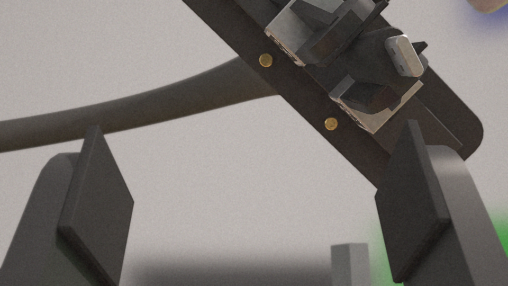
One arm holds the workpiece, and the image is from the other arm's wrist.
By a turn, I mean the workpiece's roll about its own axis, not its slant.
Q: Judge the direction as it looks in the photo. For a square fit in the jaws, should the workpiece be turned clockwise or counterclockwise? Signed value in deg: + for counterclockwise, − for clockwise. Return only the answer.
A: 16

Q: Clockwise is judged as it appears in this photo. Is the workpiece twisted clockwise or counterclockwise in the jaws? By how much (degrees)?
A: 16° clockwise
